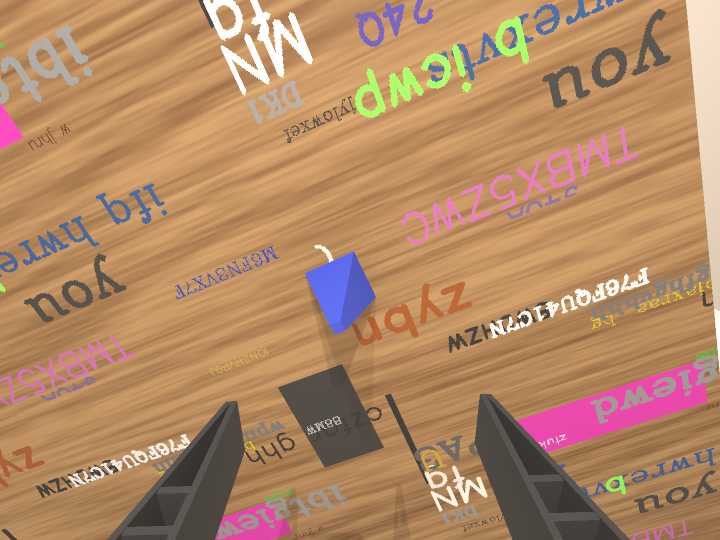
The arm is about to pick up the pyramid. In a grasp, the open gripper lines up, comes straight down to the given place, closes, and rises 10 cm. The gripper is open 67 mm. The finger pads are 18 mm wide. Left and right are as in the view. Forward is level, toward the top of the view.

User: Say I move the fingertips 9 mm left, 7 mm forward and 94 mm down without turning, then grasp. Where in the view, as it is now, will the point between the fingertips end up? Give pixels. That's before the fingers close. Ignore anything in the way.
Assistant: (338, 280)

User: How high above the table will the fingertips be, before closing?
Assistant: 35 mm

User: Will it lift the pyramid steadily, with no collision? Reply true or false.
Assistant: false

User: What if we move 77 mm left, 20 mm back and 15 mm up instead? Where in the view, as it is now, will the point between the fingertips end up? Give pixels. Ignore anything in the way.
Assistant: (62, 532)

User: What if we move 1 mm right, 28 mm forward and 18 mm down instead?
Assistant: (362, 304)

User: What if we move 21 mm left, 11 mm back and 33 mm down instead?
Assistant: (301, 382)

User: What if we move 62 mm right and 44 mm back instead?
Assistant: (550, 527)

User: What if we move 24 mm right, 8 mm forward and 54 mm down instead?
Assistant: (415, 313)

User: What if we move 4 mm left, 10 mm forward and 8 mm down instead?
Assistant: (345, 375)

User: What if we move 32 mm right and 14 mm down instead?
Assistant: (458, 389)

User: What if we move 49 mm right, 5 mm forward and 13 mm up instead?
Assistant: (557, 443)
